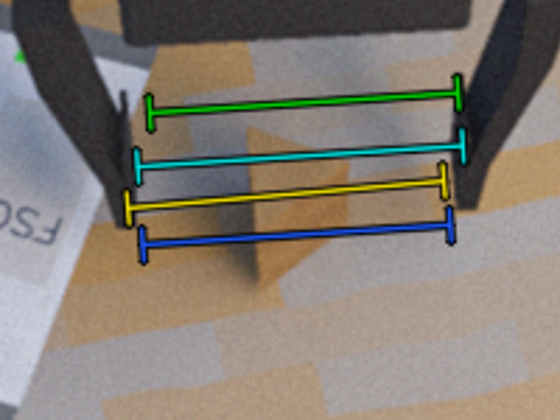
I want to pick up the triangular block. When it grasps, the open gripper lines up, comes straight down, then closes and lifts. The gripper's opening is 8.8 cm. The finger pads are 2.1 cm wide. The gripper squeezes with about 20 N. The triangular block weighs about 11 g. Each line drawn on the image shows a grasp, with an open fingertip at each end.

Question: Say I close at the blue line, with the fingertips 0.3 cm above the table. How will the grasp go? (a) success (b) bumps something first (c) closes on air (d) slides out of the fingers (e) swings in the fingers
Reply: a
